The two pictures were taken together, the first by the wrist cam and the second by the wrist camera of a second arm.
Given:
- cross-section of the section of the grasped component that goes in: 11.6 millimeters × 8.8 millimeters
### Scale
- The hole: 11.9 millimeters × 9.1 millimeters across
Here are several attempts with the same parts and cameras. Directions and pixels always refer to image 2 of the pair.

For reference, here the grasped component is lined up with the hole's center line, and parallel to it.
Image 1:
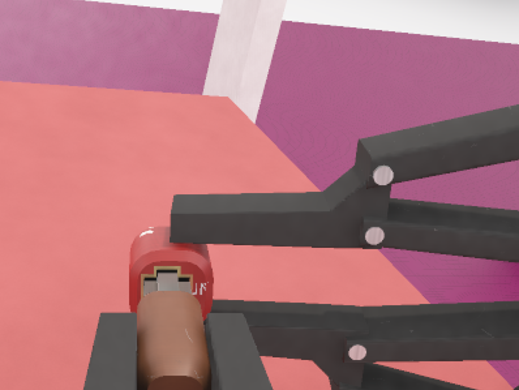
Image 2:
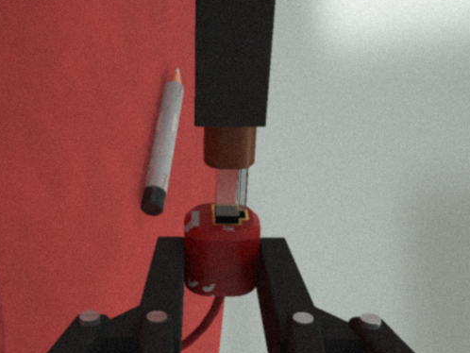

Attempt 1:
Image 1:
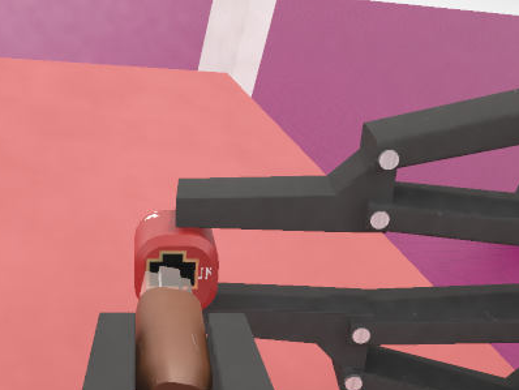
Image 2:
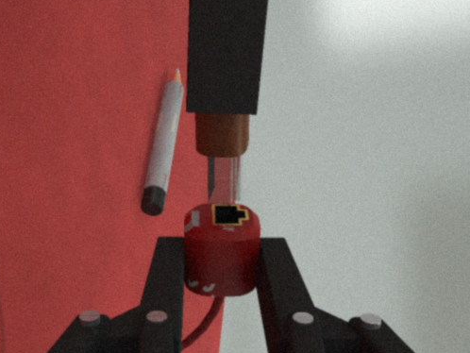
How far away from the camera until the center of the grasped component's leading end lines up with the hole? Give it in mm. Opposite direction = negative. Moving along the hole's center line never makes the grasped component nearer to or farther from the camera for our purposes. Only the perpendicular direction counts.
-1.9
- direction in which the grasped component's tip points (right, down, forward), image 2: [0.03, 0.85, 0.53]
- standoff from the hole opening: 5.0 mm
